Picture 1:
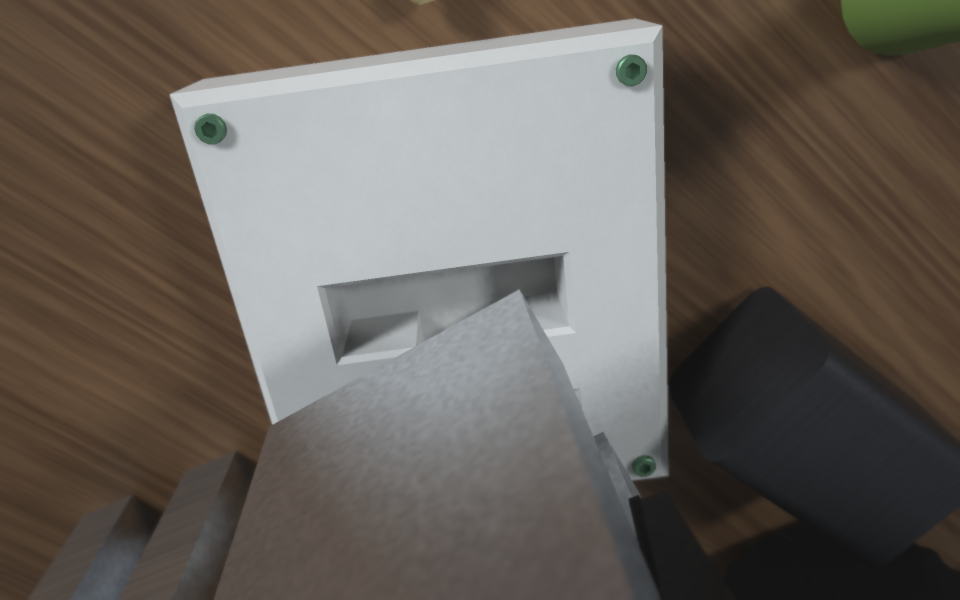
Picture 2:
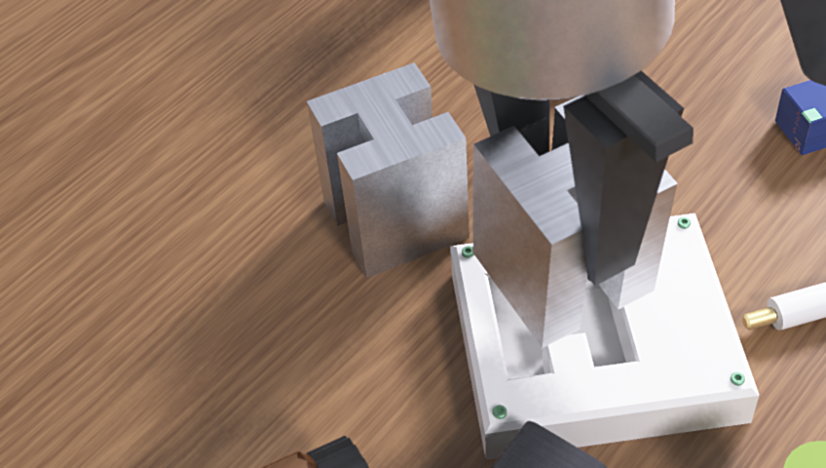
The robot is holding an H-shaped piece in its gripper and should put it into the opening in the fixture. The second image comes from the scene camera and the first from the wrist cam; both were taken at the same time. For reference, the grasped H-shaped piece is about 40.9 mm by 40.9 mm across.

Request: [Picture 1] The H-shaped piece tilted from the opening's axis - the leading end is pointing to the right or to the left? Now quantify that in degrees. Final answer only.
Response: Left, 3°

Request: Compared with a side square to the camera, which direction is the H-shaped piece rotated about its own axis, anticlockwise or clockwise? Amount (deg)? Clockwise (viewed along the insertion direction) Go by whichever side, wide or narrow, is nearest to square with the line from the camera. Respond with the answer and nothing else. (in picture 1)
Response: Anticlockwise, 24°

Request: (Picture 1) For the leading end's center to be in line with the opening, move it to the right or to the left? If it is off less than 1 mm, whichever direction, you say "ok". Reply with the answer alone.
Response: ok

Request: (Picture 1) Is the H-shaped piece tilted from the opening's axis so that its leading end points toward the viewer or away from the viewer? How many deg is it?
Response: Away, 1°

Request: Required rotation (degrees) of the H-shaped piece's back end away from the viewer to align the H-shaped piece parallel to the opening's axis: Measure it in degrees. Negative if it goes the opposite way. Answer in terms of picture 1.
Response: 1

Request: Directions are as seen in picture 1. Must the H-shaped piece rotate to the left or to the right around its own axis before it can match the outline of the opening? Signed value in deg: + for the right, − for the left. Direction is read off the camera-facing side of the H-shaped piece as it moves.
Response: 22

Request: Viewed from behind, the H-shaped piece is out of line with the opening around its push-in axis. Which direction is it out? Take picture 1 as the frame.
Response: Counterclockwise
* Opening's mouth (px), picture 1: x=460, y=377
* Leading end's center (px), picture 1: x=463, y=460
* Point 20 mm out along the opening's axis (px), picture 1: x=463, y=444
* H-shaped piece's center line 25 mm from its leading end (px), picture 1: x=478, y=589
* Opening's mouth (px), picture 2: x=559, y=316
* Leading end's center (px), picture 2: x=562, y=271
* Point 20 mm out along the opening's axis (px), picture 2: x=561, y=279
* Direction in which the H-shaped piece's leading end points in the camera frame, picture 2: [0.03, 0.60, 0.80]
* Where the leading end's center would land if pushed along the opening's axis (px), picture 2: x=559, y=316
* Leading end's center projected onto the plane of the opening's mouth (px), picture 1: x=460, y=377
